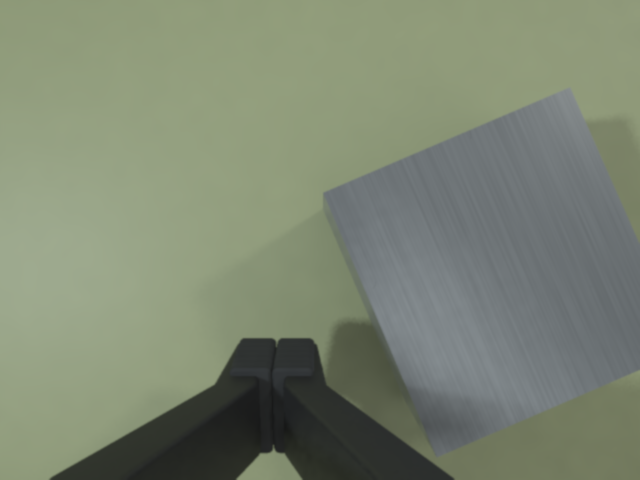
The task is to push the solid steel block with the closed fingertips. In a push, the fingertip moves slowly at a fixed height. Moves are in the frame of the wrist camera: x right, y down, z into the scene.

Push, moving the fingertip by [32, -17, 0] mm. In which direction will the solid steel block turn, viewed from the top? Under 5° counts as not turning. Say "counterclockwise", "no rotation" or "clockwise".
no rotation

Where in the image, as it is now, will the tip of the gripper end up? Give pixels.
[417, 304]

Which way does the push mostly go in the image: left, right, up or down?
right

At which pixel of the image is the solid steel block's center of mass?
[475, 268]
